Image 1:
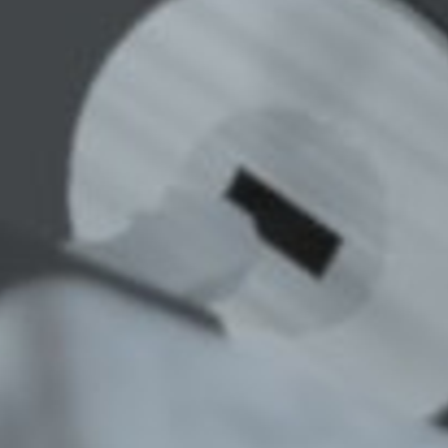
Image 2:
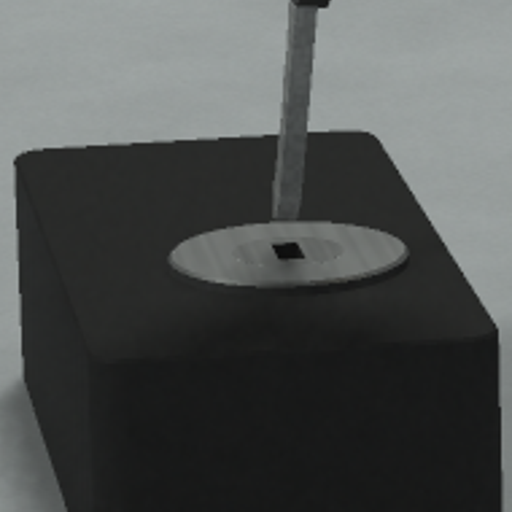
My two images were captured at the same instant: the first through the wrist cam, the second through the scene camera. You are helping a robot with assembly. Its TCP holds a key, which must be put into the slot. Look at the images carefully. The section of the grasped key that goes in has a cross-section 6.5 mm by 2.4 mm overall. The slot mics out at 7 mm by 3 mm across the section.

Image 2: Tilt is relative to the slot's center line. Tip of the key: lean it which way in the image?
Right

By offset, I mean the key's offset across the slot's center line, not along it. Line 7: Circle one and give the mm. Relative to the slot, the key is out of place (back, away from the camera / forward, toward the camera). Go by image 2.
Back, away from the camera, 1.5 mm

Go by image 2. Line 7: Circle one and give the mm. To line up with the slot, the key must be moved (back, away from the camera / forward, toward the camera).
Forward, toward the camera, 1.5 mm
